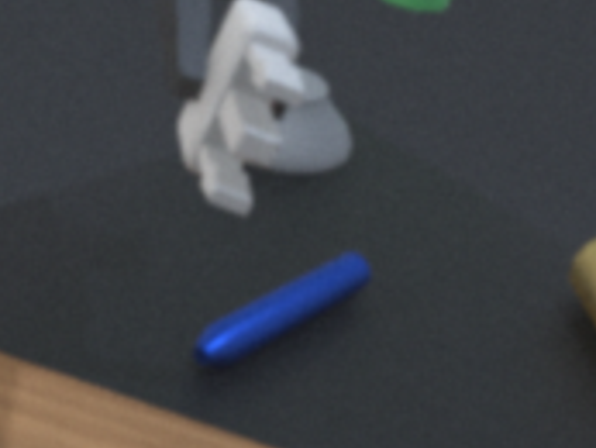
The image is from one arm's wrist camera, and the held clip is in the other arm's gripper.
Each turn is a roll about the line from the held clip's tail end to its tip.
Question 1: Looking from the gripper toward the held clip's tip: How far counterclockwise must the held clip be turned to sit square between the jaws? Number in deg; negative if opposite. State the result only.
-9
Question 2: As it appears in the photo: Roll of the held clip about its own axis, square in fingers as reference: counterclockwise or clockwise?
clockwise
